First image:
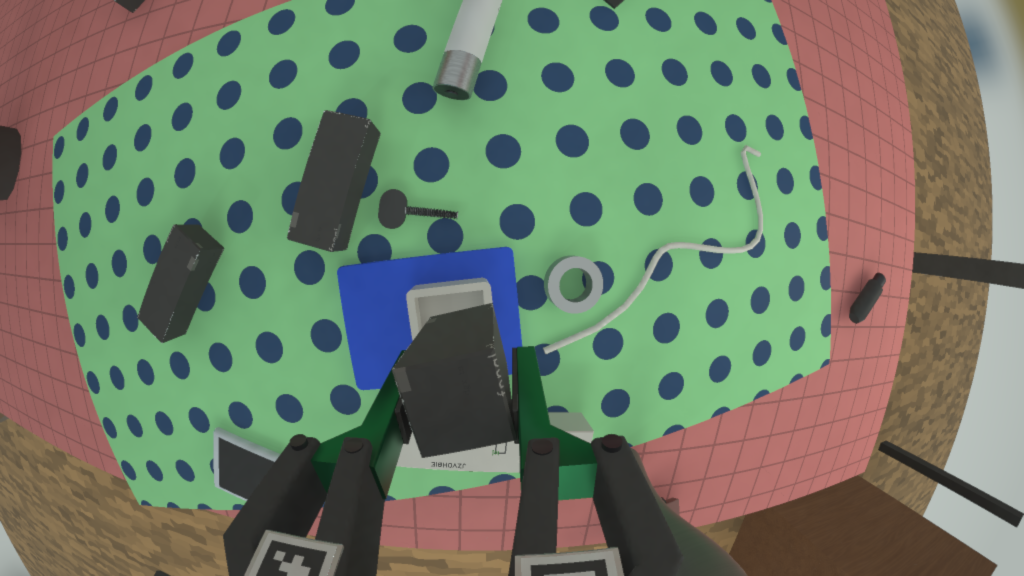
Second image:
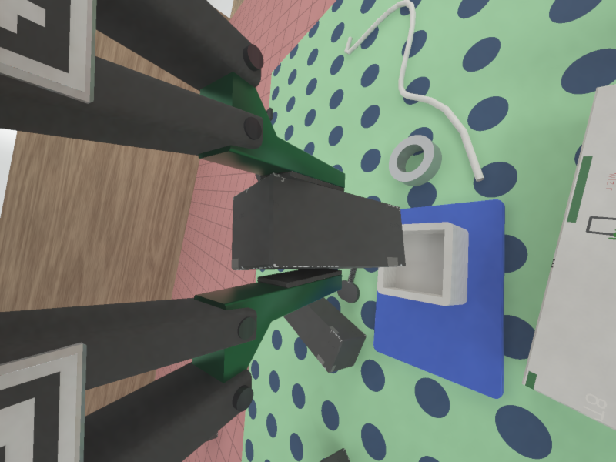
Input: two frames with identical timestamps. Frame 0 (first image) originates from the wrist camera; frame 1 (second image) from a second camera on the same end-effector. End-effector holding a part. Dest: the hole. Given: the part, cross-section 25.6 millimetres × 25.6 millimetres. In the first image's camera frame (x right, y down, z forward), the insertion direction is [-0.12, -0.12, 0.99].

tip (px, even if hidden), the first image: (469, 339)
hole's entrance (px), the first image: (452, 327)
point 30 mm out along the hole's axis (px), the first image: (450, 344)
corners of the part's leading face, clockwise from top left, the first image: (433, 317), (491, 304), (504, 360), (448, 372)
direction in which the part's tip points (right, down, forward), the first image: [-0.05, -0.13, 0.99]
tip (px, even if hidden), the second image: (378, 239)
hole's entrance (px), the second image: (411, 260)
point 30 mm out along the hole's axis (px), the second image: (378, 255)
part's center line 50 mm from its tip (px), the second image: (292, 230)
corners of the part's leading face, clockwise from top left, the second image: (357, 219), (399, 209), (404, 264), (360, 266)
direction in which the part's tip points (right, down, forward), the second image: [0.77, 0.08, 0.63]
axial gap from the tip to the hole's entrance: 29.3 mm
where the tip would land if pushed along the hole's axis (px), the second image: (410, 246)
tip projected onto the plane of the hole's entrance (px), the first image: (468, 324)

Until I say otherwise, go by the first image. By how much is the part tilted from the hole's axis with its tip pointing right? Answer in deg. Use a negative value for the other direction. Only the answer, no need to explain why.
4

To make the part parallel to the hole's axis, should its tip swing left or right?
left

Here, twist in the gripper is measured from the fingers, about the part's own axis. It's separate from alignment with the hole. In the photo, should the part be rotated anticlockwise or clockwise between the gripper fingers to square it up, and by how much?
It should be rotated 10° clockwise between the fingers.

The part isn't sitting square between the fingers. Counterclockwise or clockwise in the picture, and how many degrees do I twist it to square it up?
Clockwise, 10°

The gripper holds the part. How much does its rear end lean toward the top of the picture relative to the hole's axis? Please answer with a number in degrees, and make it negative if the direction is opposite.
0

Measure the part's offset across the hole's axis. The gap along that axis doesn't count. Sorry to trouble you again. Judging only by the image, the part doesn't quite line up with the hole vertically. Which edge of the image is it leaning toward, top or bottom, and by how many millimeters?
Top, 1.6 mm

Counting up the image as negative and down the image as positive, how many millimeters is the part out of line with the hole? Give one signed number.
-1.6 mm

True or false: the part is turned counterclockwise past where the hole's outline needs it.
True

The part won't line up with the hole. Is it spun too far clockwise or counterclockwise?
It's spun 7° too far counterclockwise.

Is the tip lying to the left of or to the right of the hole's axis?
right

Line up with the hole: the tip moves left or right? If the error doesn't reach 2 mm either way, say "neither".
left
